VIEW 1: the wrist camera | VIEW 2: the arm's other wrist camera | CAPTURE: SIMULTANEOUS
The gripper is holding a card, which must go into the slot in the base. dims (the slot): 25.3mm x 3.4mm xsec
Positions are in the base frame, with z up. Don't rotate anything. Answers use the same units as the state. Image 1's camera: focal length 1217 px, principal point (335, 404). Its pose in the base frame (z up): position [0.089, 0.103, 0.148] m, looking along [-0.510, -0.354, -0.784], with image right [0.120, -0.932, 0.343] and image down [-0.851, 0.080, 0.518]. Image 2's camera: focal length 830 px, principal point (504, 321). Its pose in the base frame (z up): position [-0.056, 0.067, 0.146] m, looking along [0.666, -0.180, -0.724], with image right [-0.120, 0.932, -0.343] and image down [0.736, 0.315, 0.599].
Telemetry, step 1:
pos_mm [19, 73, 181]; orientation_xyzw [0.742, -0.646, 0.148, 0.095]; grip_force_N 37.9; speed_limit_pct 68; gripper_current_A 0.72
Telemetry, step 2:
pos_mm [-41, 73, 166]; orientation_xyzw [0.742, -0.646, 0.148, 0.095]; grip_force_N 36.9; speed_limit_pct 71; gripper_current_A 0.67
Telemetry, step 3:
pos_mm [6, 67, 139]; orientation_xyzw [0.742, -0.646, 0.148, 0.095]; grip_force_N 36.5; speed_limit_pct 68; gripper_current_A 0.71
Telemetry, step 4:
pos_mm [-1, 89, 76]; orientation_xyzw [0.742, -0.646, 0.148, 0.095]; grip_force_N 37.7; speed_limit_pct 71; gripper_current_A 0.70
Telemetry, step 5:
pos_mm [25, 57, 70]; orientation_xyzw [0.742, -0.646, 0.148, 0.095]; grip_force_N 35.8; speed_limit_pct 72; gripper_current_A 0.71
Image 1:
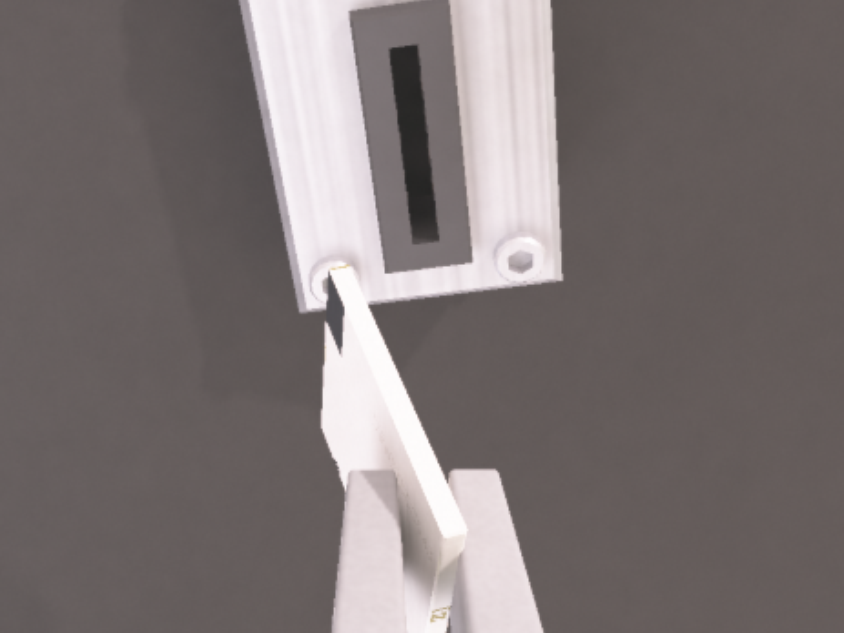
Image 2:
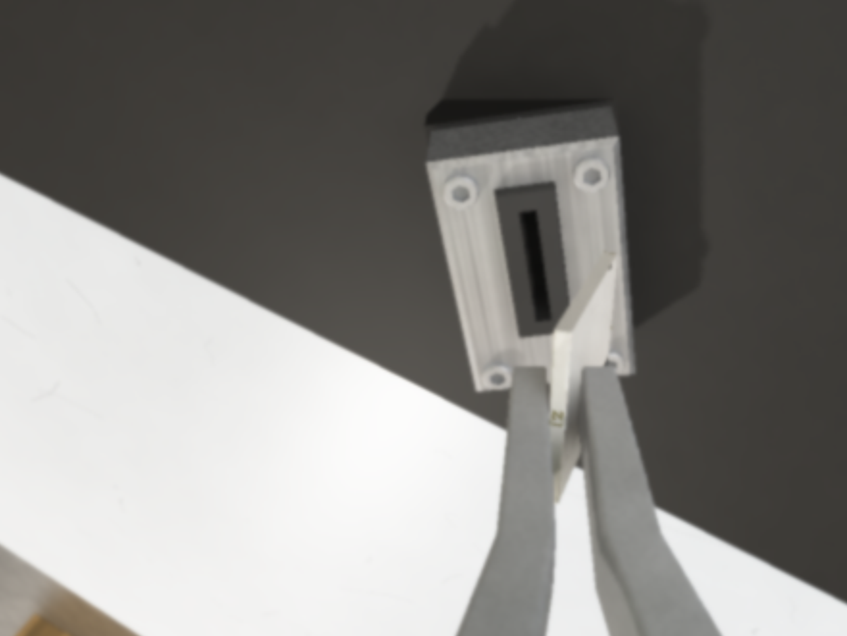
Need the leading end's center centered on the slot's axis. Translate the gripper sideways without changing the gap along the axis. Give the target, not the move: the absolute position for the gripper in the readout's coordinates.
[35, 49, 74]
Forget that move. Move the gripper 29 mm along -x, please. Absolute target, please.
[-4, 57, 70]
